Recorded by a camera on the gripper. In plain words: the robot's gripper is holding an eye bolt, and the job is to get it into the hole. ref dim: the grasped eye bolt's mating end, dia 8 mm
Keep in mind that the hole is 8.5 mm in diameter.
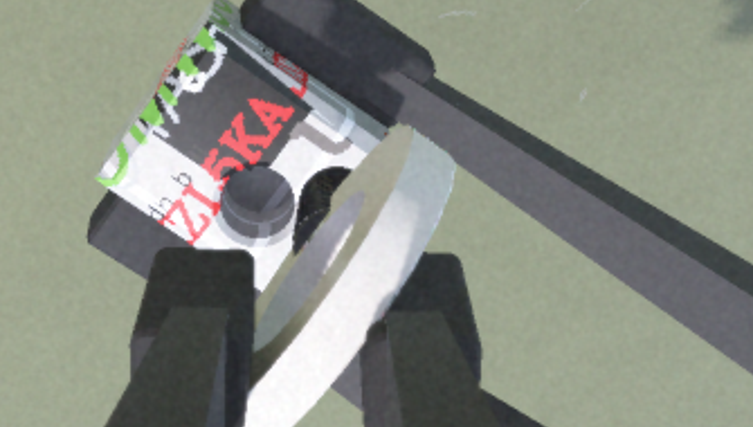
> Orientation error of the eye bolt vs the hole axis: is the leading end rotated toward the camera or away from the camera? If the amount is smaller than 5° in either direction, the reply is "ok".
ok
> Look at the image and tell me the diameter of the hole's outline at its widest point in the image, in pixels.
76
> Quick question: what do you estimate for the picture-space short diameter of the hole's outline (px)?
72
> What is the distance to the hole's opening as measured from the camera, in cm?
19.5 cm
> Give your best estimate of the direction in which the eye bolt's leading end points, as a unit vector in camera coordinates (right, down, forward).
[0.03, -0.29, 0.96]
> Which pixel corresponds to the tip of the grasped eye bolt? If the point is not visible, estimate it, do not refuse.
(336, 200)
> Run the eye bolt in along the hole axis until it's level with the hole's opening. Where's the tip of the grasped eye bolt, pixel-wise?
(335, 169)
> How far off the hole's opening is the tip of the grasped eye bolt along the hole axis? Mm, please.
12 mm
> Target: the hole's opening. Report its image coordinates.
(257, 204)
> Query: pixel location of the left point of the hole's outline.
(219, 203)
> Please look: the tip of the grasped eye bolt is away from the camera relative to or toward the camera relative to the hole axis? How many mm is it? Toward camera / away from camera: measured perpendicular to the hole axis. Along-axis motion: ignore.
4 mm toward
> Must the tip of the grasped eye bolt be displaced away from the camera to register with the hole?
yes
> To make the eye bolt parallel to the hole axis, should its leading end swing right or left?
left
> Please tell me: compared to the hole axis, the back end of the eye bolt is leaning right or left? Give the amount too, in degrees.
2° left
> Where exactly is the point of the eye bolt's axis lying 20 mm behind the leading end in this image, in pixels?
(331, 262)
